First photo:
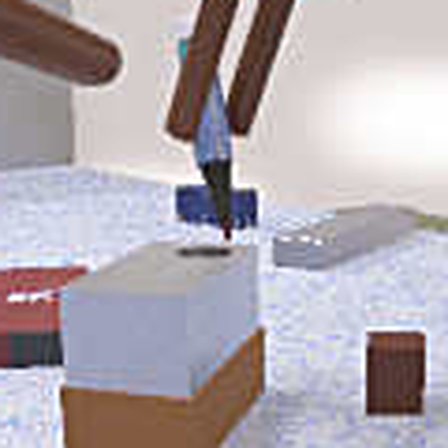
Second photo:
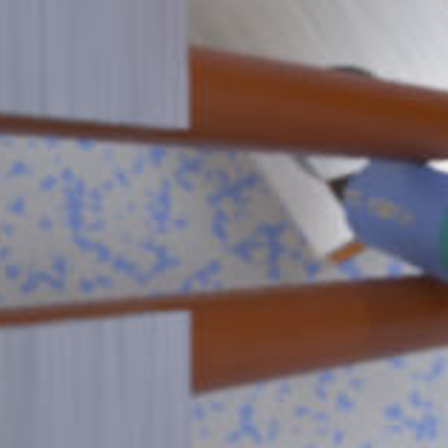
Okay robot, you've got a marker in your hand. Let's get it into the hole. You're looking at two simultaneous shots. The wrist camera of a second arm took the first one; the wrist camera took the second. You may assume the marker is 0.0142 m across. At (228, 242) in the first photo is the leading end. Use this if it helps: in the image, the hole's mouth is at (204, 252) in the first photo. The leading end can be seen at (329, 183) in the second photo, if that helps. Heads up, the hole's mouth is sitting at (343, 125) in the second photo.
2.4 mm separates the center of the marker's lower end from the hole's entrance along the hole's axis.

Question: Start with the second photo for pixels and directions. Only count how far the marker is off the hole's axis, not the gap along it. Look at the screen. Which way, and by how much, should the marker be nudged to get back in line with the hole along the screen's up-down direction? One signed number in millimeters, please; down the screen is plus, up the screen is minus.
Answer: -9.7 mm
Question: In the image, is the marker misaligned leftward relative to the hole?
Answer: Yes
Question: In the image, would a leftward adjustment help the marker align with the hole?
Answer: No
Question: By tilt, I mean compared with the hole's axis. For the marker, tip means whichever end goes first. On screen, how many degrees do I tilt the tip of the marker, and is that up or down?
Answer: 7.4°, down
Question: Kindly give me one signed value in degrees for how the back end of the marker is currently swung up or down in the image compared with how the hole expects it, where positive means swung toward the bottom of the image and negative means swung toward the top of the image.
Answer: +7.4°
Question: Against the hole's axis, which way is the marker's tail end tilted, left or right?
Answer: Right
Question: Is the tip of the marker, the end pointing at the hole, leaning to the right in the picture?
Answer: No
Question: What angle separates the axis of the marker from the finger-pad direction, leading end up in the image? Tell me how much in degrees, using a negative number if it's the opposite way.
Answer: 7.5
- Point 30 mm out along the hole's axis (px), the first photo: (202, 167)
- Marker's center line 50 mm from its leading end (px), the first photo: (206, 110)
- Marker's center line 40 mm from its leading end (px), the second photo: (416, 213)
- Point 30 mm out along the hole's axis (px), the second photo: (324, 111)
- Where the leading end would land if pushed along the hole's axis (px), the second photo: (331, 183)
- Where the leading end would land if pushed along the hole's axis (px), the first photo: (228, 249)
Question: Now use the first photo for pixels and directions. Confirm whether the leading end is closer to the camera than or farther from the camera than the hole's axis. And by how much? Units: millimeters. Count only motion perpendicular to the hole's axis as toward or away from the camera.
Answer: Farther, 4.7 mm
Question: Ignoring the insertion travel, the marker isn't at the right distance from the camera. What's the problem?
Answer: It's too far from the camera.
